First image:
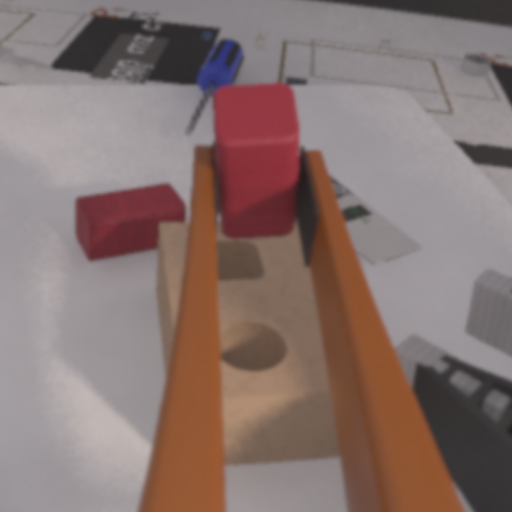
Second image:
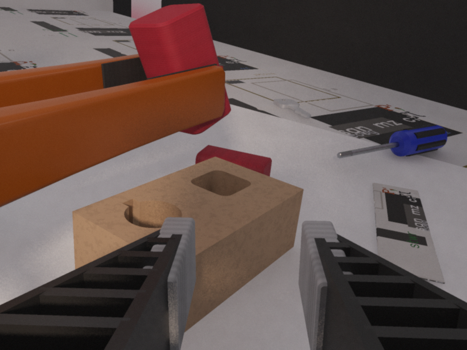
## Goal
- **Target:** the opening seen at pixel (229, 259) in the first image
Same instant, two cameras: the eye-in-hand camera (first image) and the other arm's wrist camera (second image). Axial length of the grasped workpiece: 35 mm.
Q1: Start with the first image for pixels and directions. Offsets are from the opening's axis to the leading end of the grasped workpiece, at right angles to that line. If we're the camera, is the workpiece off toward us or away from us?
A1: toward us
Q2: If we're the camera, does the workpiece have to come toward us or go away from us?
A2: away from us
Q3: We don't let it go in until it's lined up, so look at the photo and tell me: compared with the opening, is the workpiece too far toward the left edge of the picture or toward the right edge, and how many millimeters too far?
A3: Toward the right edge, 6 mm
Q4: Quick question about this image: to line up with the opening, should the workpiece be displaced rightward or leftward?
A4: It should be displaced leftward.
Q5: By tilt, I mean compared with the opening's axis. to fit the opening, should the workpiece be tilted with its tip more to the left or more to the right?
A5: left
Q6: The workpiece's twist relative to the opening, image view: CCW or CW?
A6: CW
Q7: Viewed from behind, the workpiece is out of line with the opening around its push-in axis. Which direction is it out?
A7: Clockwise
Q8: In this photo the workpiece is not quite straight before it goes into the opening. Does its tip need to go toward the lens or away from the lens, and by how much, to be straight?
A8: Toward the lens, 20.5°
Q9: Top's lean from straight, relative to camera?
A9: 20.5° toward the camera.
